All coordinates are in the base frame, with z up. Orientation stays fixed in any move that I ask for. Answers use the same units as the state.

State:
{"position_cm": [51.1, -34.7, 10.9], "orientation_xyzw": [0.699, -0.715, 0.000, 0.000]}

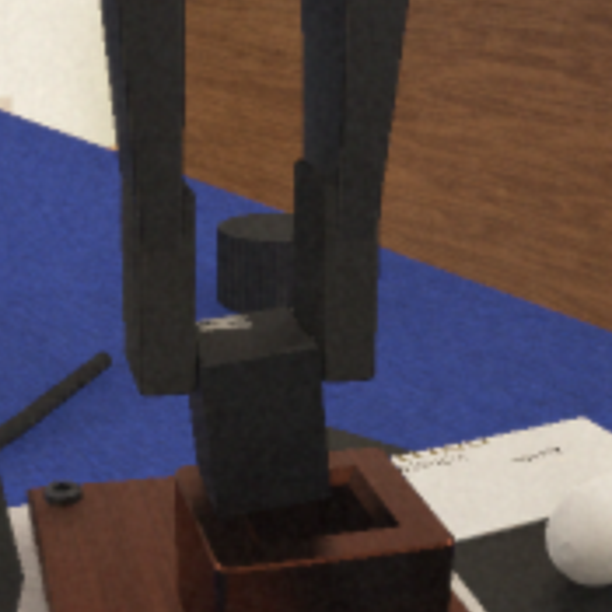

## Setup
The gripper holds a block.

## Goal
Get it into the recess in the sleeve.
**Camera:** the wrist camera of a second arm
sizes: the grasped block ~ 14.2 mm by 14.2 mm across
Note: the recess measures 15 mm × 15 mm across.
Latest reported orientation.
[0.699, -0.715, 0.000, 0.000]
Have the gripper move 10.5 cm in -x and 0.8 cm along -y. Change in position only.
[-10.5, -0.8, 0.0]
